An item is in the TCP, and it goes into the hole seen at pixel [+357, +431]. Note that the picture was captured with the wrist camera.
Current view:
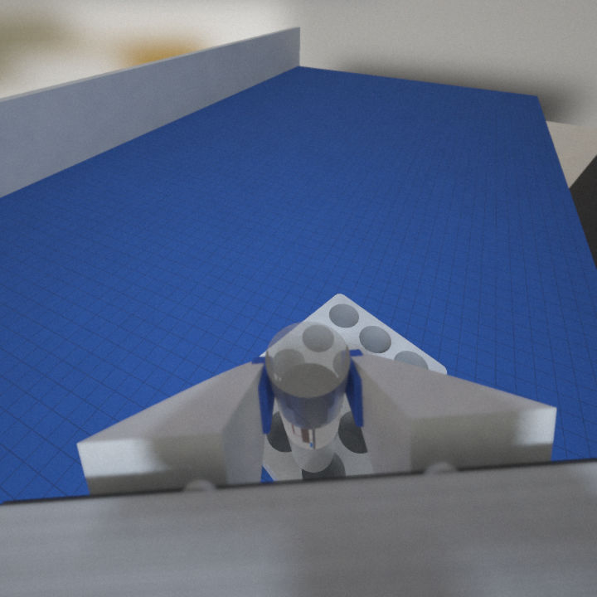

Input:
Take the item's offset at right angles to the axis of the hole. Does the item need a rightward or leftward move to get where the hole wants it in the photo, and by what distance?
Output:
Rightward, 29.5 mm
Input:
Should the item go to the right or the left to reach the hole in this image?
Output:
The right
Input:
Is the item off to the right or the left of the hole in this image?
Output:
The left
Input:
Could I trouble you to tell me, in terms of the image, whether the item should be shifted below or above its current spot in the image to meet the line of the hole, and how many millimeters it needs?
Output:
Above, 10.9 mm
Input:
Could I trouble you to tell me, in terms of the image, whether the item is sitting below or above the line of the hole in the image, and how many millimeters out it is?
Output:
Below, 10.9 mm
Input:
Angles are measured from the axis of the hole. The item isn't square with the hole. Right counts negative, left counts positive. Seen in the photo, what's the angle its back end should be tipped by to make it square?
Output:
-4°
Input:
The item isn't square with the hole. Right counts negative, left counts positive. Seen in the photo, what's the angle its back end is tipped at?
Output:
4°
